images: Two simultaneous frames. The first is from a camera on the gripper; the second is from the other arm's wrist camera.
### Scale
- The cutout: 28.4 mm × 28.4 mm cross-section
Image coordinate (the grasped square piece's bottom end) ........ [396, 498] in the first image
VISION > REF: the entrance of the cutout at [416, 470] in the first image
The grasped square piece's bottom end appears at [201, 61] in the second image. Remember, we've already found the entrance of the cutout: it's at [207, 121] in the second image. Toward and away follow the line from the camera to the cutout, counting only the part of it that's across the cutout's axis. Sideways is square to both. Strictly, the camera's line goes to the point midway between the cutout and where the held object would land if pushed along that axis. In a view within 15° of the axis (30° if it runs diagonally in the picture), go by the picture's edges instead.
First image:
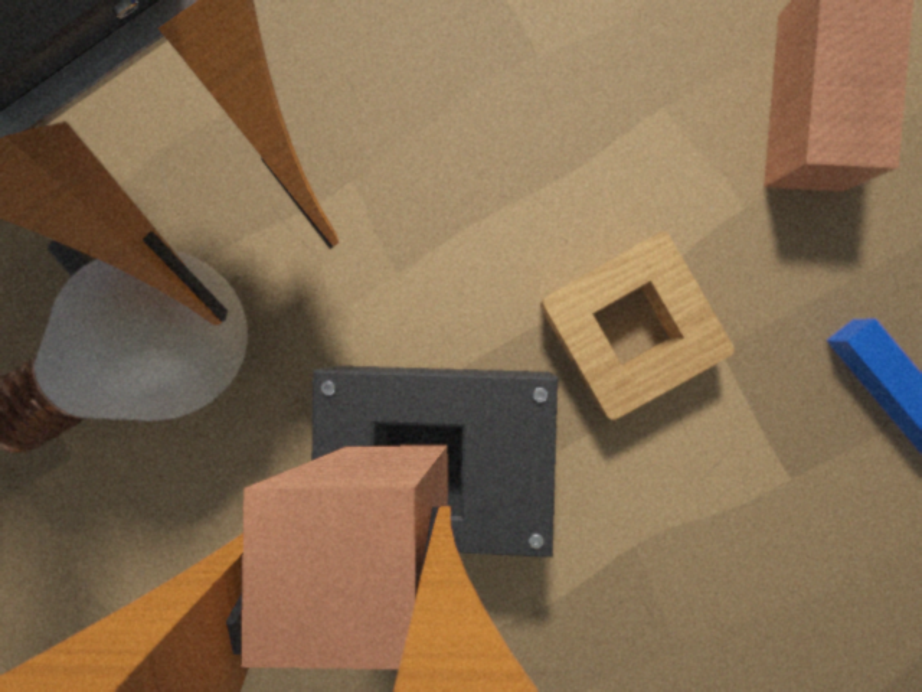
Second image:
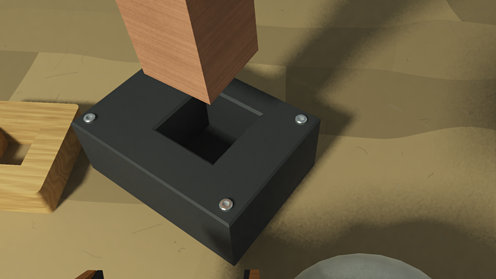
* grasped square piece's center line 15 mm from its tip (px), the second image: [193, 25]

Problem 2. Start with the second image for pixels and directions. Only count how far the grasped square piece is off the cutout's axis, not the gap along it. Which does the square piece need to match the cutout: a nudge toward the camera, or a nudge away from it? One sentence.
It needs a nudge away from the camera.
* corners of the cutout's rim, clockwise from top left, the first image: [373, 424], [462, 427], [460, 517], [371, 513]

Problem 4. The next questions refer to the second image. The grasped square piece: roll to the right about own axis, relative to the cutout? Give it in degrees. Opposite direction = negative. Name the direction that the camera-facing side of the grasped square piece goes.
3

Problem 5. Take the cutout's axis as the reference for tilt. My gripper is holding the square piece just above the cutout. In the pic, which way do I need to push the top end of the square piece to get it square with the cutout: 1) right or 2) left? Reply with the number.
1

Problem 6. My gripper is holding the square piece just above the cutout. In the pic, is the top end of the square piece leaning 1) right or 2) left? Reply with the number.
2
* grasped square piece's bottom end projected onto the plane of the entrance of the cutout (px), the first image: [413, 470]
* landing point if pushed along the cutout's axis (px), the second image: [210, 122]
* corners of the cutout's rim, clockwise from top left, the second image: [154, 128], [203, 85], [259, 114], [213, 162]
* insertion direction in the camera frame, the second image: [0.03, 0.64, 0.77]
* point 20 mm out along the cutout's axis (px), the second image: [201, 82]
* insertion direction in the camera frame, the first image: [0.06, -0.02, 1.00]
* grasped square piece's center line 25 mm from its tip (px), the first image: [376, 521]

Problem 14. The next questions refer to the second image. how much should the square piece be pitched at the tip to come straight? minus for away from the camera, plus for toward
+4°

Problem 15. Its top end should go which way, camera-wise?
Away from the camera.

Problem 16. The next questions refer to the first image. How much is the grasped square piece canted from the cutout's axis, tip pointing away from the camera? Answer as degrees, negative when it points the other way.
5

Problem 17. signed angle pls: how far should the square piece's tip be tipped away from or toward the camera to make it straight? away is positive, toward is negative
-5°
